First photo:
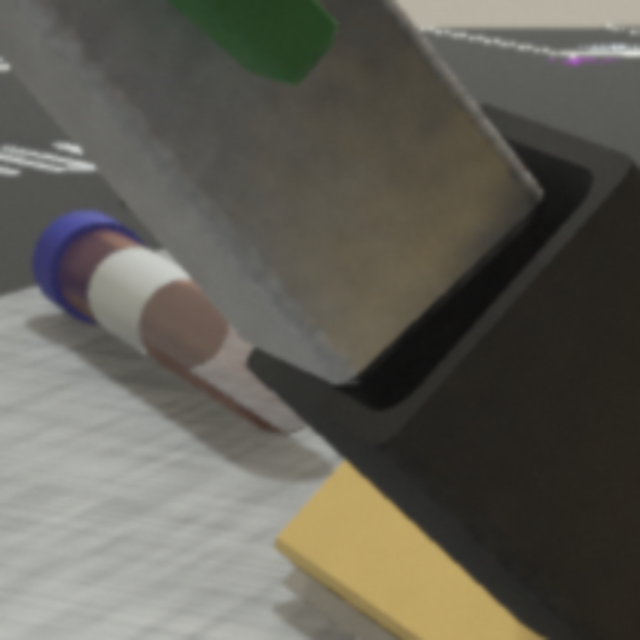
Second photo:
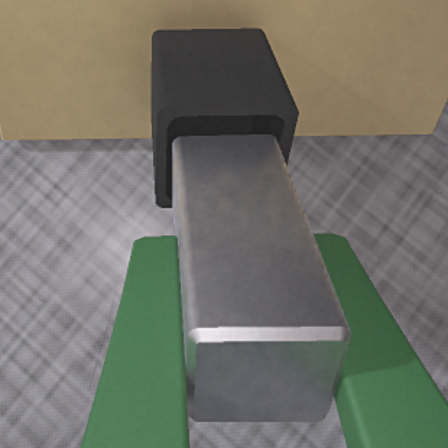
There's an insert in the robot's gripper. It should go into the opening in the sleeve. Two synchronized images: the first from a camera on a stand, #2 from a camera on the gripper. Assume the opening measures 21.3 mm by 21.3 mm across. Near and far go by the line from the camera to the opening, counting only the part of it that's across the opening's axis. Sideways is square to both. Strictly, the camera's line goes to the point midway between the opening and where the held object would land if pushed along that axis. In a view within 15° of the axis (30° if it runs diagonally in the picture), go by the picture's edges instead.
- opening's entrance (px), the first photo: [431, 265]
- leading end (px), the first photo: [398, 277]
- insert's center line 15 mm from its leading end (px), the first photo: [260, 108]
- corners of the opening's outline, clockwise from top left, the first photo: [470, 124], [607, 175], [389, 420], [266, 349]
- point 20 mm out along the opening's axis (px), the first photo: [228, 60]
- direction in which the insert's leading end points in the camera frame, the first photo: [0.51, 0.69, 0.51]
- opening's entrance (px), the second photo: [222, 161]
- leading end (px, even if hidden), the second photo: [221, 174]
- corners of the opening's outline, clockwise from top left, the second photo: [167, 116], [288, 114], [269, 200], [164, 201]
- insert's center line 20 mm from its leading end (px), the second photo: [236, 248]
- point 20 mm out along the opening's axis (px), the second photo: [239, 242]
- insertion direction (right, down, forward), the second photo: [-0.01, -0.63, 0.78]
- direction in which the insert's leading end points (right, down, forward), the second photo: [0.02, -0.54, 0.84]
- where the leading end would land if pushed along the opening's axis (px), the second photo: [220, 169]
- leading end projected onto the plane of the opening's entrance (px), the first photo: [409, 289]
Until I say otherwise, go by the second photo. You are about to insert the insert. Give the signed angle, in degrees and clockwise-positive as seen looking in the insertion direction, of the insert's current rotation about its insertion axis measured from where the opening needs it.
-2°
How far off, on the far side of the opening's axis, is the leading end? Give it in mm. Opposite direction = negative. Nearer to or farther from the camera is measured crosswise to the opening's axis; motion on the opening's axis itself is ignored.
2
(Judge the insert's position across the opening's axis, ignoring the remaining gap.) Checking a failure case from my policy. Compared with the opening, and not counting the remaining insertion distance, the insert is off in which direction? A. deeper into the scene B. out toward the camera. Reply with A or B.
A
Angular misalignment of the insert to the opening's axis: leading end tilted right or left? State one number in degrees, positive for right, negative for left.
0
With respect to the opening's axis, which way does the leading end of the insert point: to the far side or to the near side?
far side
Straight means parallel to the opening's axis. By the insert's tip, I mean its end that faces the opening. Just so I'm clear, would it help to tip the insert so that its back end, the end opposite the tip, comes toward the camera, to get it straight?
No
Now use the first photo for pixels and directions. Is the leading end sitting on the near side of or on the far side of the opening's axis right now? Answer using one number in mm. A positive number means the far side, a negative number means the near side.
0
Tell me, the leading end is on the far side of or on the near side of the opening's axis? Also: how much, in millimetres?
0 mm
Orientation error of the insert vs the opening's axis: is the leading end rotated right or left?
left
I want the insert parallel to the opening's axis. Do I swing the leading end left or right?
right
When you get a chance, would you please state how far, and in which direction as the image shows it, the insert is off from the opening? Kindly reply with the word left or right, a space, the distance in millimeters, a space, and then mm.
left 2 mm
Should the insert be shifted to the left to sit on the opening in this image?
No
